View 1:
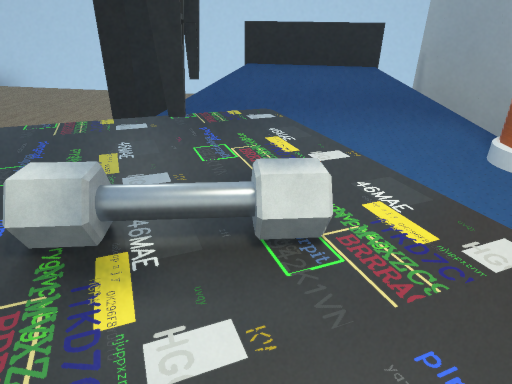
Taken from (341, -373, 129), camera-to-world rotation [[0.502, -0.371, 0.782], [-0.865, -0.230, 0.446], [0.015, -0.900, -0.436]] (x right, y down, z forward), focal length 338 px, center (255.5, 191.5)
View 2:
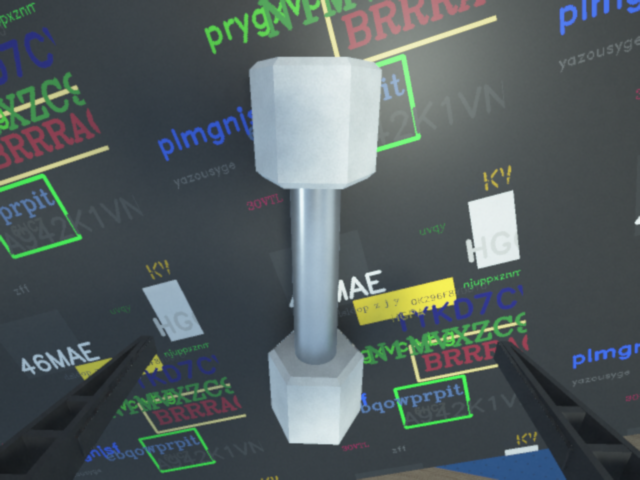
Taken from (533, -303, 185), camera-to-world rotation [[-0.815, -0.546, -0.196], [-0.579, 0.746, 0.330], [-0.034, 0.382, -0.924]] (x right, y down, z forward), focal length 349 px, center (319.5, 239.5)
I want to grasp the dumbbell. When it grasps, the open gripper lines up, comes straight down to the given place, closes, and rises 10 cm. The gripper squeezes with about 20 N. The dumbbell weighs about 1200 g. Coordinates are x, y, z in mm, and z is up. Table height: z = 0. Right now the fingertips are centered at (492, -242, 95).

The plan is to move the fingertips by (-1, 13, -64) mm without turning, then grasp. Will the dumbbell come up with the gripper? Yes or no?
No

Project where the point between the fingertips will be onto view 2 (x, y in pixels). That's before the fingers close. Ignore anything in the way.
(312, 279)

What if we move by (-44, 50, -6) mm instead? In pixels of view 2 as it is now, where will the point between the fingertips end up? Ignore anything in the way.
(339, 469)

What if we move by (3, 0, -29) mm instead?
(317, 293)
